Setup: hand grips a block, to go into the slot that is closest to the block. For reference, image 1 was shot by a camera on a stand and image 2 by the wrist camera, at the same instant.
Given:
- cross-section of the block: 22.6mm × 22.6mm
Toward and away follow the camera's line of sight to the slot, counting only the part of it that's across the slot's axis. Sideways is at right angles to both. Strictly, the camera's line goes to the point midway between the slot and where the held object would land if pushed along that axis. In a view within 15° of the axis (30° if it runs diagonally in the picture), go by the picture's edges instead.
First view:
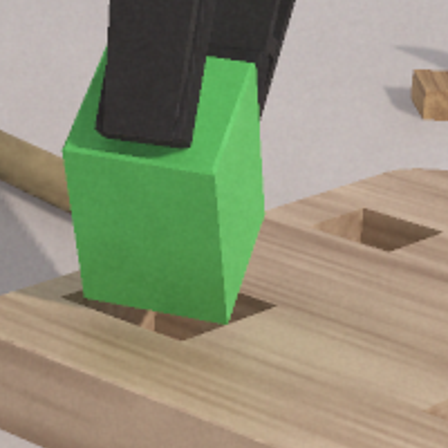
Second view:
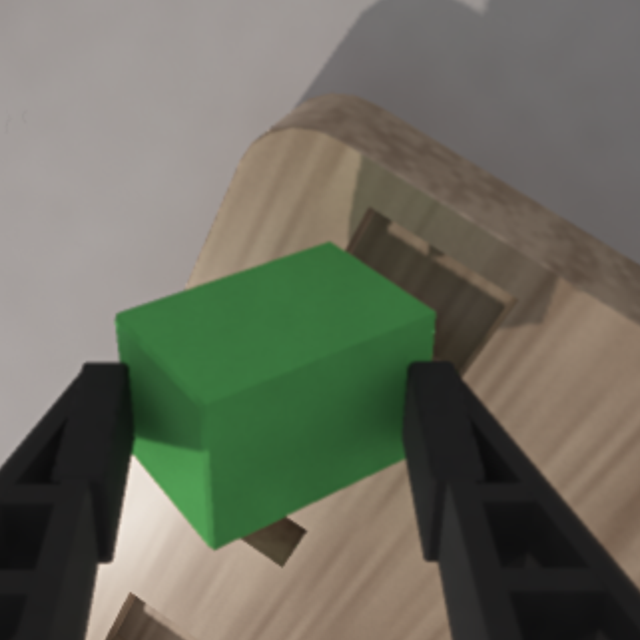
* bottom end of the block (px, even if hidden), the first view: [175, 257]
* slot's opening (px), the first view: [169, 301]
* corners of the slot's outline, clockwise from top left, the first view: [59, 297], [158, 264], [278, 305], [180, 341]
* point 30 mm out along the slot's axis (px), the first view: [182, 116]
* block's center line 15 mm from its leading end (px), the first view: [168, 193]
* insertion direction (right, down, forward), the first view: [-0.05, 0.97, 0.25]
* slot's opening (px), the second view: [404, 313]
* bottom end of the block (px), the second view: [379, 342]
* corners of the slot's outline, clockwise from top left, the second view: [368, 206], [518, 299], [437, 411], [303, 324]
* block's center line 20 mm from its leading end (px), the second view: [258, 391]
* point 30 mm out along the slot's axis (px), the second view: [325, 432]
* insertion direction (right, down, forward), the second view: [0.42, -0.47, 0.78]
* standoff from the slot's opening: 7.6 mm
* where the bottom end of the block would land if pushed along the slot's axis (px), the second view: [397, 316]
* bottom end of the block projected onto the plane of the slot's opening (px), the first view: [172, 304]
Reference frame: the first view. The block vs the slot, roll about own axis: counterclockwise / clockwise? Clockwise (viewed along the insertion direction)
counterclockwise
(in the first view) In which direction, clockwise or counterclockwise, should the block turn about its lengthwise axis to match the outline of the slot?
clockwise
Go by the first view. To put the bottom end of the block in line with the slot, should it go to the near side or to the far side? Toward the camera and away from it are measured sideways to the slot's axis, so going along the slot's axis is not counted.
far side
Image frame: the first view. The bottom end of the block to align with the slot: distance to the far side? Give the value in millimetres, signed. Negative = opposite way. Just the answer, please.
+1.2
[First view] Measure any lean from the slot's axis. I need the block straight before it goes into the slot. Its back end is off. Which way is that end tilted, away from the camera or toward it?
Toward the camera.
